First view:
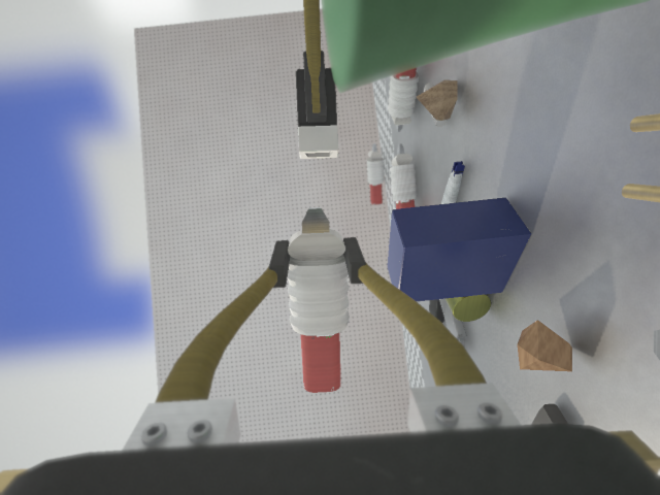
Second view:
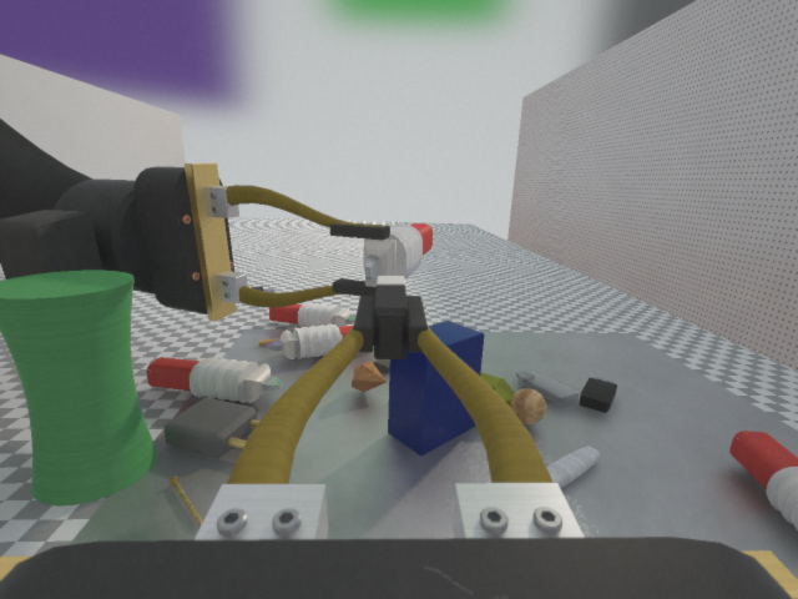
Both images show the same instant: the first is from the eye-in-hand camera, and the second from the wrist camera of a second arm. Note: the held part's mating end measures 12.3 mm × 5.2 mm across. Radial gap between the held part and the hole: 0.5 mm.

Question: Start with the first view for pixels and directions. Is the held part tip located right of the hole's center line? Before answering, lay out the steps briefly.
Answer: Tip at [314, 208], hole at [318, 154]
Gap along the axis ≈ 27.6 mm
Pushed straight in, it lands at [312, 147]
Its miss has a component of 6.4 px left
Scale that way ≈ 2.14 px/mm
Offset = 6.4 / 2.14 = 3.0 mm
Answer: no

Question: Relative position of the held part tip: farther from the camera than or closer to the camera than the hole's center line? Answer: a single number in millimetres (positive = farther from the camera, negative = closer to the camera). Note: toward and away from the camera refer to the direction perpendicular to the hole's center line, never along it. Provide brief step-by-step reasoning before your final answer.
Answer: The first view: tip at [314, 208], hole at [318, 154]
The second view: tip at [367, 272], hole at [390, 296]
Let g be the gap along the axis, d the offset away from the first view's camera, and s the offset to the right in the first view
s ≈ -3.0 mm
In the first view it looks 22.9 mm out along the axis: 0.95 g + 0.31 d = 22.9
In the second view it looks -11.0 mm across the axis (right is positive): 1.0 d - 0.01 s = -11.0
Solving: g = 27.7 mm, d = -11.0 mm
Answer: -11.0

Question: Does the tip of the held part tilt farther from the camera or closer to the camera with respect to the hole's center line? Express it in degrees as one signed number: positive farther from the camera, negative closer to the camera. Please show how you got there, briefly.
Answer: If it were straight, the held part would be seen about 80° from end-on
It's seen about 100° from end-on
Its tail end leans 100 - 80 = 20° farther from the camera, so its tip points closer to the camera
Answer: -20

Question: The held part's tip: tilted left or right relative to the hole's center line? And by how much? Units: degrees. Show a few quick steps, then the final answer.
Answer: Tip at [314, 208]
50 mm back along its center line: [319, 309]
If it were straight, that would be at [320, 320]
The difference has a component of 0.8 px left
At about 2.15 px/mm, that's 0.8 / 2.15 = 0.4 mm
Its tail end leans asin(0.4 / 50) = 0° that way
Answer: 0°

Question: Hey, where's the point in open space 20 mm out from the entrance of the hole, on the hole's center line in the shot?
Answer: [320, 195]

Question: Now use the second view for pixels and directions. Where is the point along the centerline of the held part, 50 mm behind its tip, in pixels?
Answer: [400, 250]

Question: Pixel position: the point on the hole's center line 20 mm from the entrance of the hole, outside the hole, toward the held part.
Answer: [390, 283]

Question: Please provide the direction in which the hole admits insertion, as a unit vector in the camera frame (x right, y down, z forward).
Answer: [0.01, 0.34, -0.94]

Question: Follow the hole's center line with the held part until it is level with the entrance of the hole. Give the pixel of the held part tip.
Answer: [364, 289]

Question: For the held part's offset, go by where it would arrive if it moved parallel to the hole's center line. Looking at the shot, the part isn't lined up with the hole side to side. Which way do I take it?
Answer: Right
